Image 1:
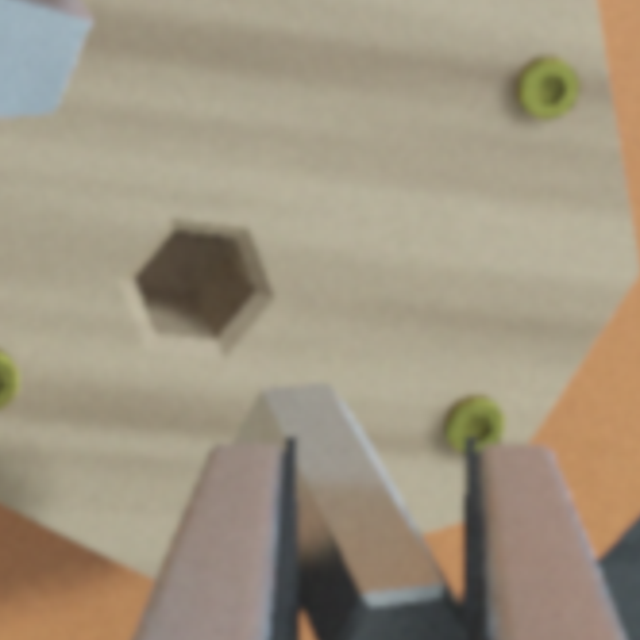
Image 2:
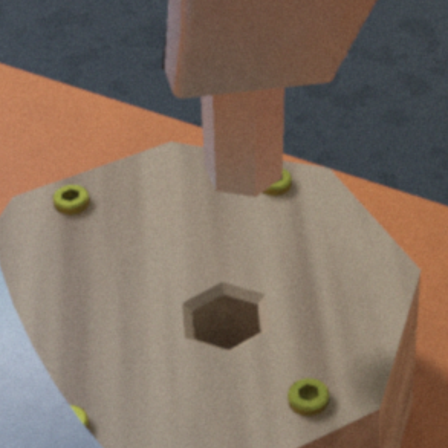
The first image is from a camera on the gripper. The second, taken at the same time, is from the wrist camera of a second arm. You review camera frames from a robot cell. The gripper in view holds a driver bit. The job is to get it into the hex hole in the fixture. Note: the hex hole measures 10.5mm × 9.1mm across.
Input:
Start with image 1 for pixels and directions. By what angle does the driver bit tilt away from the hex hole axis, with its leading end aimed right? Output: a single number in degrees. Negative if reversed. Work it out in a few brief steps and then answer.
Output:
Leading end at [294, 435]
20 mm back along its center line: [358, 560]
If it were straight, that would be at [369, 546]
The difference has a component of 11.7 px left
At about 14.95 px/mm, that's 11.7 / 14.95 = 0.8 mm
Its tail end leans asin(0.8 / 20) = 2° that way, so its leading end points right
Answer: 2
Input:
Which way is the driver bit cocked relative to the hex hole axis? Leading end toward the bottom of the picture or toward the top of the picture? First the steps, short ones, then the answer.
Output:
Leading end at [294, 435]
20 mm back along its center line: [358, 560]
If it were straight, that would be at [369, 546]
The difference has a component of 12.6 px toward the bottom of the picture
At about 13.76 px/mm, that's 12.6 / 13.76 = 0.9 mm
Its tail end leans asin(0.9 / 20) = 3° that way, so its leading end points toward the top of the picture
Answer: up
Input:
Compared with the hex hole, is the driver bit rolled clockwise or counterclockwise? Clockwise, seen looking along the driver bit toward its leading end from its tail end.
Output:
counterclockwise
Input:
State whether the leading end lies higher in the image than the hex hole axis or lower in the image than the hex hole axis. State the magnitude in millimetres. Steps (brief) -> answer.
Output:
Leading end at [294, 435], hex hole at [197, 289]
Gap along the axis ≈ 21.4 mm
Pushed straight in, it lands at [231, 340]
Its miss has a component of 54.3 px toward the bottom of the picture
Scale that way ≈ 11.49 px/mm
Offset = 54.3 / 11.49 = 4.7 mm
Answer: 4.7 mm lower
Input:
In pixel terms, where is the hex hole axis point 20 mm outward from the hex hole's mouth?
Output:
[252, 372]
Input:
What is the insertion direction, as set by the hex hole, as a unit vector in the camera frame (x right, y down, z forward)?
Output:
[-0.28, -0.24, 0.93]
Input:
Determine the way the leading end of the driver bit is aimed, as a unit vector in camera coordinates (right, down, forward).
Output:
[-0.24, -0.29, 0.92]
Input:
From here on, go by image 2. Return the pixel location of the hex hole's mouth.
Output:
[225, 316]
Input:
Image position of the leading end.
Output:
[243, 174]
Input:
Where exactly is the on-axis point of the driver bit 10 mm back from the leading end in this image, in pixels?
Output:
[242, 111]
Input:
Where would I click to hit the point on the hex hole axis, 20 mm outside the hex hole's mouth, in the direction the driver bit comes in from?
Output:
[213, 205]
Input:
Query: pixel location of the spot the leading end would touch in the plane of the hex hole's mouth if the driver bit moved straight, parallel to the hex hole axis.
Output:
[253, 293]
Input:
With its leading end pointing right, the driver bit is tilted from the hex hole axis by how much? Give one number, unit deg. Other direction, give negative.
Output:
-3
